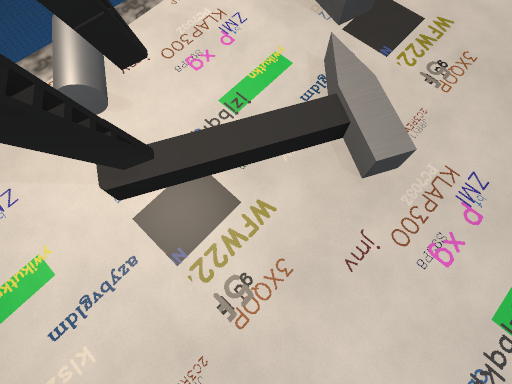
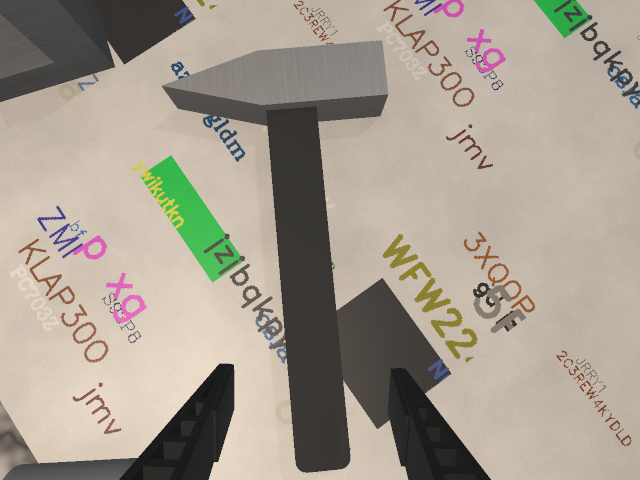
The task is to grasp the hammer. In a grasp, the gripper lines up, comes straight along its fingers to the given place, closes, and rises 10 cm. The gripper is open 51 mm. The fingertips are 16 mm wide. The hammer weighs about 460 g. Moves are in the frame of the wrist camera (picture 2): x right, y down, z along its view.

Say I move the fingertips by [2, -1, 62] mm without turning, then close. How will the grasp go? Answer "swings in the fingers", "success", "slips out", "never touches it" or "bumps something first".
swings in the fingers

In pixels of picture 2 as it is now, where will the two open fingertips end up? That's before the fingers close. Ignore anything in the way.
[264, 342] and [374, 345]
